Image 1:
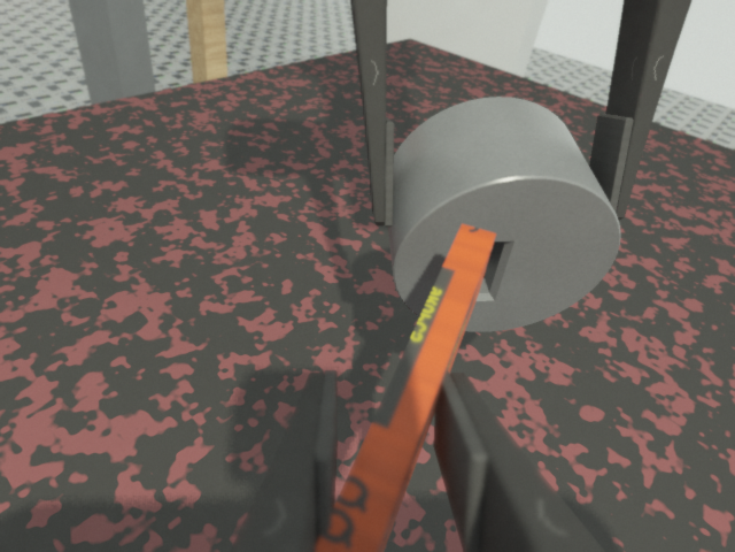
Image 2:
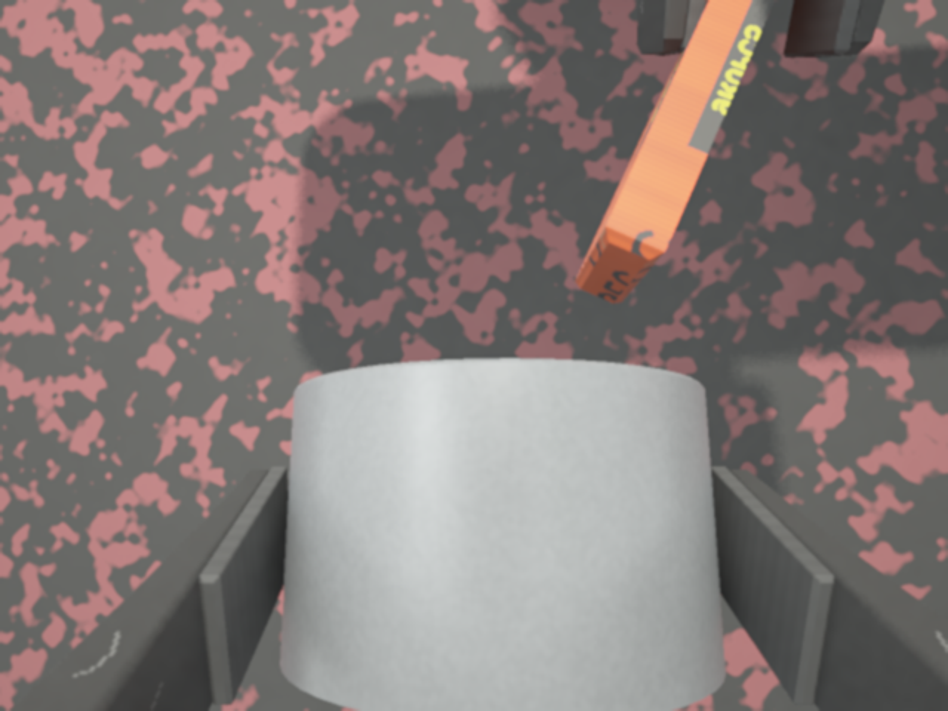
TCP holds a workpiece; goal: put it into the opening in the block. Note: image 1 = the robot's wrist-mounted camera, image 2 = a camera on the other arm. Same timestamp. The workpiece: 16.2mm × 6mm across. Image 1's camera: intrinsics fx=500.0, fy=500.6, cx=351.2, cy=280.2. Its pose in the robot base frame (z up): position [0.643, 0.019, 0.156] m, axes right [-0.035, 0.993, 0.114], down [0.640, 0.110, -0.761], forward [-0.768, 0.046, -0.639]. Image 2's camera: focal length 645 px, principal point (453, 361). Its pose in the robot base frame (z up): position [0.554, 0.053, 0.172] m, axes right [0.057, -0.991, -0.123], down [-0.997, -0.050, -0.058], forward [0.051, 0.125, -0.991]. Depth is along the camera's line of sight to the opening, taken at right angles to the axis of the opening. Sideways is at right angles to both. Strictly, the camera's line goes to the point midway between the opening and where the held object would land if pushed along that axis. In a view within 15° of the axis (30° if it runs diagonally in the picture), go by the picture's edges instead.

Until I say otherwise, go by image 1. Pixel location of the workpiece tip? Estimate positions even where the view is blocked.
(472, 257)

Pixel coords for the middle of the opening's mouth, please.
(482, 273)

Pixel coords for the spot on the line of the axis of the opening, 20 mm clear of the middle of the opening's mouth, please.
(502, 347)

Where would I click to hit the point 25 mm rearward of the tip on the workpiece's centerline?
(429, 363)

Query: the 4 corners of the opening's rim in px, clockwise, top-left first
(474, 246), (506, 245), (490, 297), (461, 297)

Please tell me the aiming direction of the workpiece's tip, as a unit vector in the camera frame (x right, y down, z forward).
[0.41, -0.68, 0.60]

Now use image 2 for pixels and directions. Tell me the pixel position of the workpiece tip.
(611, 275)

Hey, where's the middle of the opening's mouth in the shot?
(527, 398)

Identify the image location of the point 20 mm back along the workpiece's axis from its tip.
(680, 123)

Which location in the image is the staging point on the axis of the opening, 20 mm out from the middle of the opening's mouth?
(524, 251)

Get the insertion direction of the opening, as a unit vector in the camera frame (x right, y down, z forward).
[0.00, 0.98, -0.19]

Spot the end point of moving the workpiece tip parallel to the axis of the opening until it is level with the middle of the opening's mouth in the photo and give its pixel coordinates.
(615, 377)

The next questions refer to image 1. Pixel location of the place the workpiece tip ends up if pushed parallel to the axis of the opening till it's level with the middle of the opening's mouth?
(462, 218)

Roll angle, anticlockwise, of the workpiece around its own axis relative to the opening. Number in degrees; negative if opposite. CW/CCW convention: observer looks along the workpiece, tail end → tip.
0

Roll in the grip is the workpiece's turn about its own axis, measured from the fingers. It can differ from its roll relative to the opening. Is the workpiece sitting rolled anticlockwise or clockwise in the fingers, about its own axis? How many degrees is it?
0 deg

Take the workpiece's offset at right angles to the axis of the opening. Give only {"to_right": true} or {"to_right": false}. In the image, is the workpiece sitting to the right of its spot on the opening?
{"to_right": false}

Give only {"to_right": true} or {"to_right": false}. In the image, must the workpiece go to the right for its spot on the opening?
{"to_right": true}

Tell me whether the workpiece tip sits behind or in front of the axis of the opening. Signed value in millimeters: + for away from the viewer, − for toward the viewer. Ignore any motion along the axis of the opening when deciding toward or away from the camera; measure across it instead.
-17.8

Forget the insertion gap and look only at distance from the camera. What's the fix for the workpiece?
Move it away from the camera.

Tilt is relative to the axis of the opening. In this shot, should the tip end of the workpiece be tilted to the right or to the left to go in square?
It should be tilted to the left.

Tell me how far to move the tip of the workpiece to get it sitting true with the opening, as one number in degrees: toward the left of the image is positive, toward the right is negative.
24°

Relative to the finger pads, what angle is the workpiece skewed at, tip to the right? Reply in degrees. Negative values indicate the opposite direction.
24
